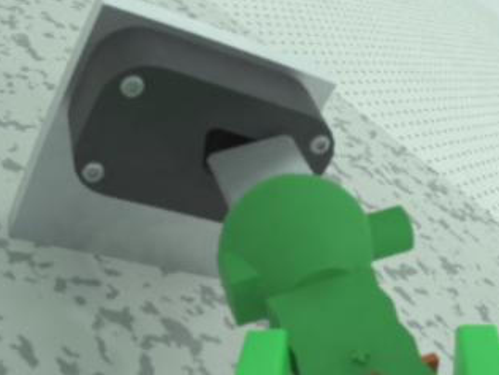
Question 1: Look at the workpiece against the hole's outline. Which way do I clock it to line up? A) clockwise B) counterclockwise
A

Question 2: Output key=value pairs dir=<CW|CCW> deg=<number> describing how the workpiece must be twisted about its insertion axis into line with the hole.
dir=CW deg=34

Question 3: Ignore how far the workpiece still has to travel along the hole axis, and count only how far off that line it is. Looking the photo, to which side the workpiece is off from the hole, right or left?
Right

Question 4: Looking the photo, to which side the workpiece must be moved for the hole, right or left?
Left

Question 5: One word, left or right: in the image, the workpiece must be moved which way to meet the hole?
left

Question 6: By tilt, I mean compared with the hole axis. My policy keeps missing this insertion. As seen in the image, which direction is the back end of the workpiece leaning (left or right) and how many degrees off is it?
Right, 3 degrees

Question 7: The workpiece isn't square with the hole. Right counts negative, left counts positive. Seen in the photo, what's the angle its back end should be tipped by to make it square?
3°

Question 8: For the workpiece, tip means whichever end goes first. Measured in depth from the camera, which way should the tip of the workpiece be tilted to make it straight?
Away from the camera

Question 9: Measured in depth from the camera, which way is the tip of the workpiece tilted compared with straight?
Toward the camera

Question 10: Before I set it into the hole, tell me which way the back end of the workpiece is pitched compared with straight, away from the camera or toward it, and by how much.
Away from the camera by 3°
